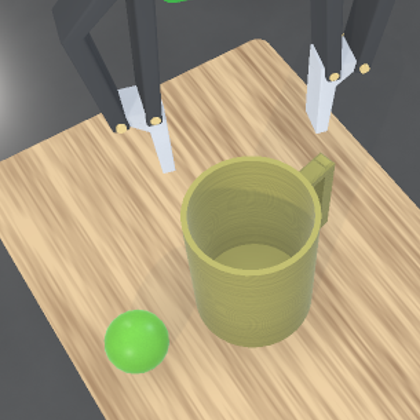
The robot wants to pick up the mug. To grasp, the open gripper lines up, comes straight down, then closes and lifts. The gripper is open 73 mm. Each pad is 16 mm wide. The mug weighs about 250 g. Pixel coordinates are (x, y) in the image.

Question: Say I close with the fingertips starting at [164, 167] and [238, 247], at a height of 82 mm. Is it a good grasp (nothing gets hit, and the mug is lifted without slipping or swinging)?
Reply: Yes.
